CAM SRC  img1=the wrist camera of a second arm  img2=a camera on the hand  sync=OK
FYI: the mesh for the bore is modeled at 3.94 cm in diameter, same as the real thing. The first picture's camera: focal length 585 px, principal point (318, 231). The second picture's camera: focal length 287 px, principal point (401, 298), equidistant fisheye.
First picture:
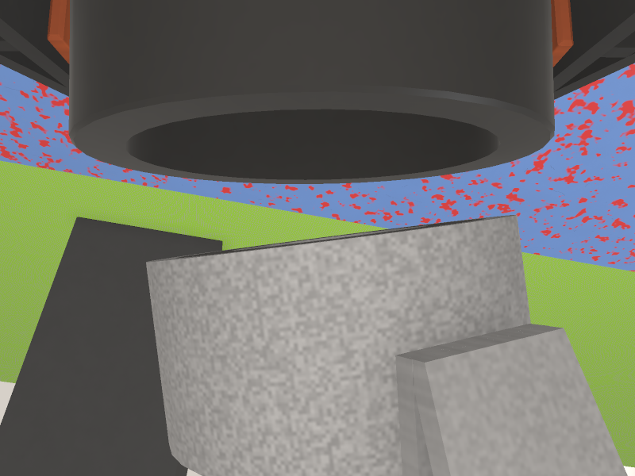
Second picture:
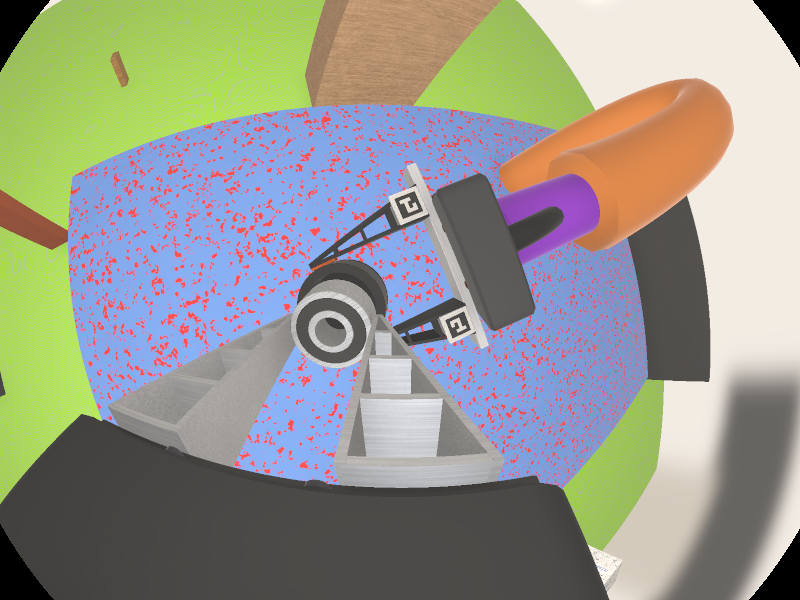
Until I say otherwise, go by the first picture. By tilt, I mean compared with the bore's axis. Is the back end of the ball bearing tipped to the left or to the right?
right
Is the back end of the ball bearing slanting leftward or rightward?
It slants rightward.
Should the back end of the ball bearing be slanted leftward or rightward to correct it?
It should be slanted leftward.
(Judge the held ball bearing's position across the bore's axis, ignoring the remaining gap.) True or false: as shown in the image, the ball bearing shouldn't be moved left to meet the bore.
False
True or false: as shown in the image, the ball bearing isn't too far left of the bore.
True
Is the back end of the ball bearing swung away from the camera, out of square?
Yes
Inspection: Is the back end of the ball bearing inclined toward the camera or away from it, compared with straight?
The back end is inclined 3° away from the camera.
